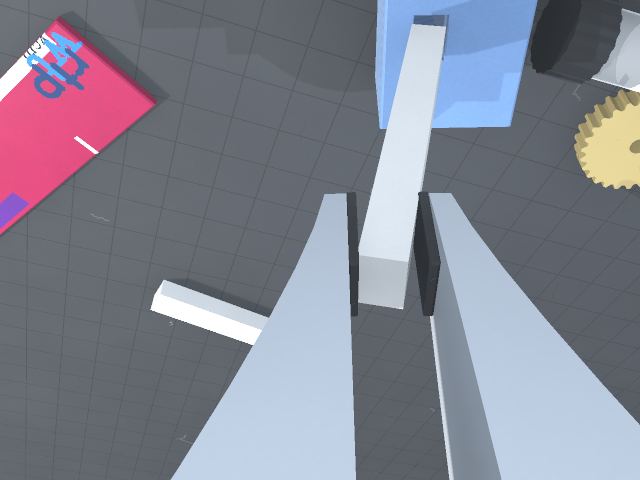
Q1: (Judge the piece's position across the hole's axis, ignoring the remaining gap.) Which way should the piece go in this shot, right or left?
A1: It should go right.
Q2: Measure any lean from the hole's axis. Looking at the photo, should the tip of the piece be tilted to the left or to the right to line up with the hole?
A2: To the left.
